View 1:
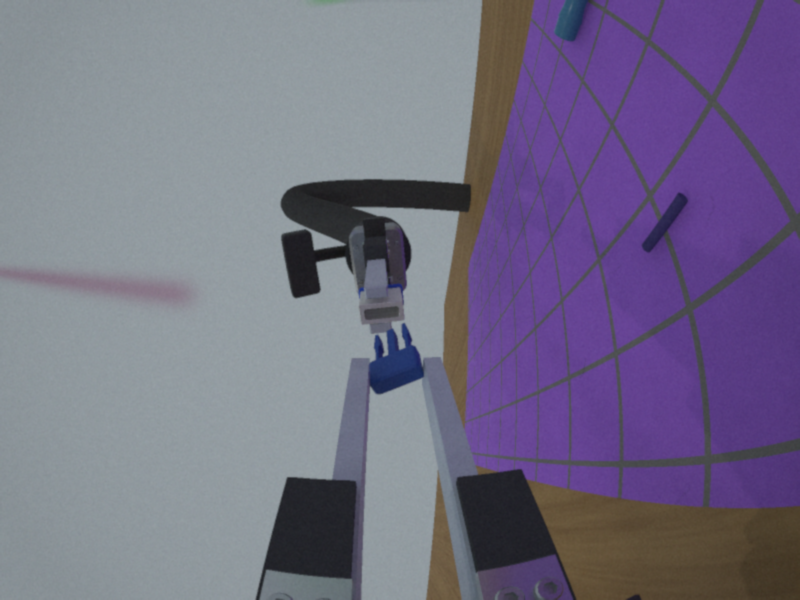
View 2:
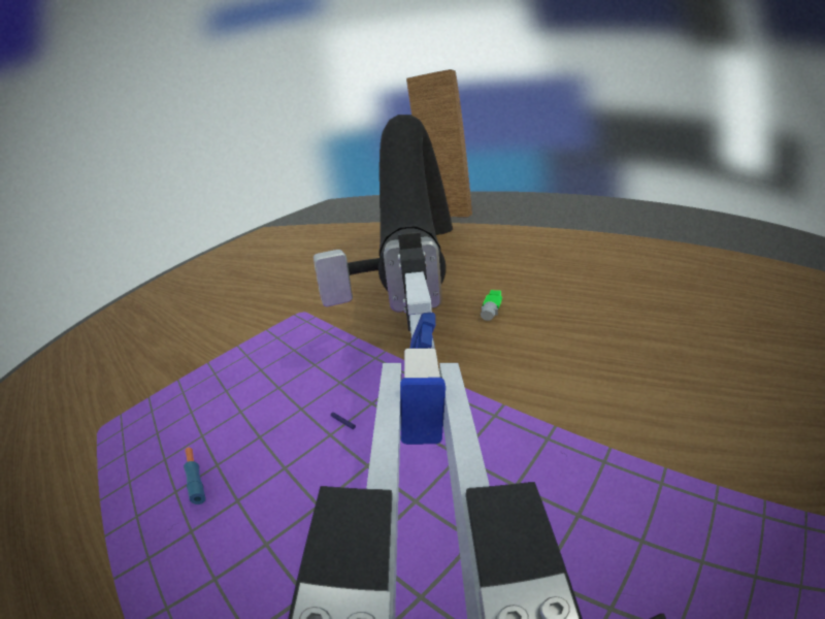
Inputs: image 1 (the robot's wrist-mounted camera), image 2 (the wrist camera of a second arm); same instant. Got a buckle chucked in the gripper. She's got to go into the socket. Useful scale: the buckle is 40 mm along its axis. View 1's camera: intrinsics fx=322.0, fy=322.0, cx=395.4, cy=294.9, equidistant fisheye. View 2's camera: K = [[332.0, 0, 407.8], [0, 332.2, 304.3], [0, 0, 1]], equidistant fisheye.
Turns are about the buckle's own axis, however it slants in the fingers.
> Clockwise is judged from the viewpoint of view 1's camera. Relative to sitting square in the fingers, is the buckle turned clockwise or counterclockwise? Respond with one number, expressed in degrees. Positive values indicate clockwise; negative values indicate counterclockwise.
-25

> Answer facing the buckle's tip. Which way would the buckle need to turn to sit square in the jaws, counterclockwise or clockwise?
counterclockwise

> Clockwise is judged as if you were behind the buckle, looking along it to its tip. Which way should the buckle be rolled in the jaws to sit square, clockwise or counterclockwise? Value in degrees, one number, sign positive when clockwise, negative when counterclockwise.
25
